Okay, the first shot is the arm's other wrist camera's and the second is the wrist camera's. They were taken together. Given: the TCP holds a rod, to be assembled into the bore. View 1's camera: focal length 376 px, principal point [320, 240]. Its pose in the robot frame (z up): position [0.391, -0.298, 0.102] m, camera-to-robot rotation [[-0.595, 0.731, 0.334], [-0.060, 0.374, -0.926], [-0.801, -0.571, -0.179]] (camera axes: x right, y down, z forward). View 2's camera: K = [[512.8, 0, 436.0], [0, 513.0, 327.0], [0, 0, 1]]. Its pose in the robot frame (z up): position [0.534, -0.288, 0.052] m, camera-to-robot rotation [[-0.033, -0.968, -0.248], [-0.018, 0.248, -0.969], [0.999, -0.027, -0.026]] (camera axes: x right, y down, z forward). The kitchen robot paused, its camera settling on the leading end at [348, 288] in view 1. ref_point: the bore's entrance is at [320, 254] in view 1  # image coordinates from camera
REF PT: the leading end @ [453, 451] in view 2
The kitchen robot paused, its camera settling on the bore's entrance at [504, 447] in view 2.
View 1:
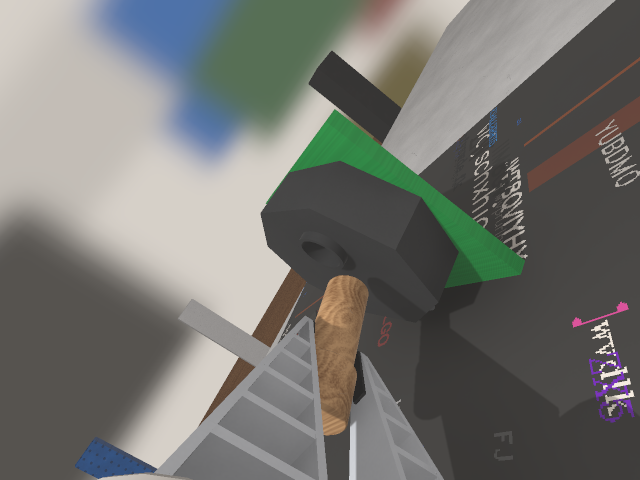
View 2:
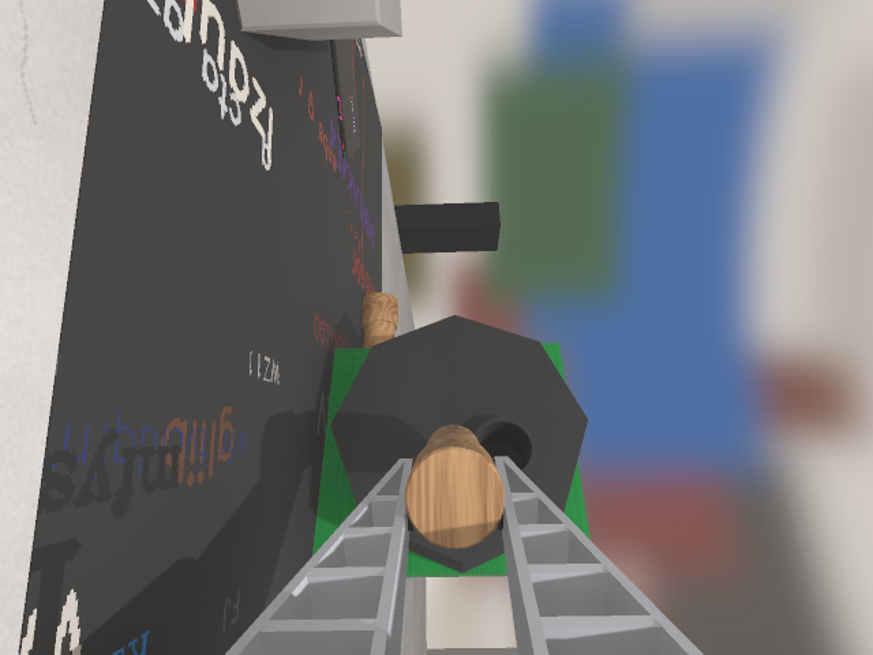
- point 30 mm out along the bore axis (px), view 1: [285, 314]
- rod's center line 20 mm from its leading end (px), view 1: [338, 323]
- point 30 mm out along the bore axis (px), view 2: [511, 413]
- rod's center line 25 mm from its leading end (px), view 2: [453, 467]
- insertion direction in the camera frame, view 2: [0.04, 0.53, 0.85]
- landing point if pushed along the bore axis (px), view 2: [453, 457]
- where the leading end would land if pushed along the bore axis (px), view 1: [354, 275]
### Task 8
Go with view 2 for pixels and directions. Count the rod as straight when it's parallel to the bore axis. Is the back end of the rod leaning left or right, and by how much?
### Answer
Right, 4.1°
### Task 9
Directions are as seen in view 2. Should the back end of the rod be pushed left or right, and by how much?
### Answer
Left, 4.1°
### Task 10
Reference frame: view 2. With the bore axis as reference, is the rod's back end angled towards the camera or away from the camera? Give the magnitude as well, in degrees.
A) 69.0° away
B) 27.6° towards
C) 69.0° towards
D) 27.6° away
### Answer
B
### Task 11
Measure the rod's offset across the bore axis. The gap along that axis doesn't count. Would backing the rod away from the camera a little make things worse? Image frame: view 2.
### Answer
No
